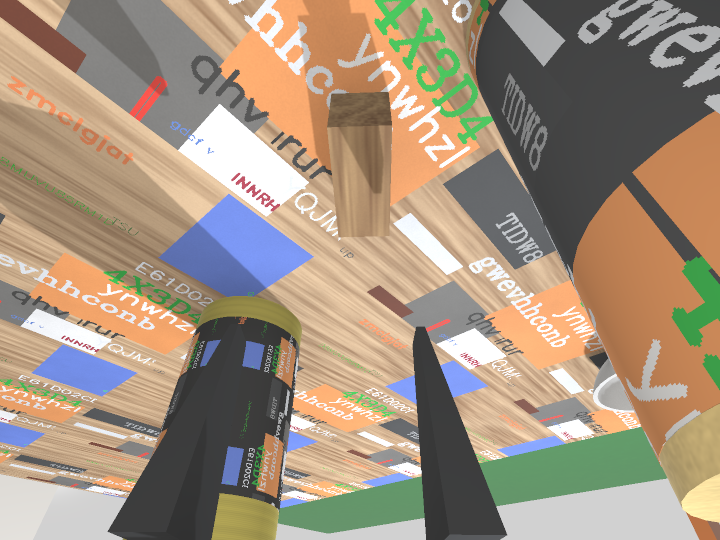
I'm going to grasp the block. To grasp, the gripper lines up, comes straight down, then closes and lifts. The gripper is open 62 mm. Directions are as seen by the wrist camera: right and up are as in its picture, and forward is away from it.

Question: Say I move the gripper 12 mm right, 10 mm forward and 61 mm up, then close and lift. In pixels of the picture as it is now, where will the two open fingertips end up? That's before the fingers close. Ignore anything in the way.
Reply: [282, 170] and [442, 172]

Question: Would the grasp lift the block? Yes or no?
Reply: Yes
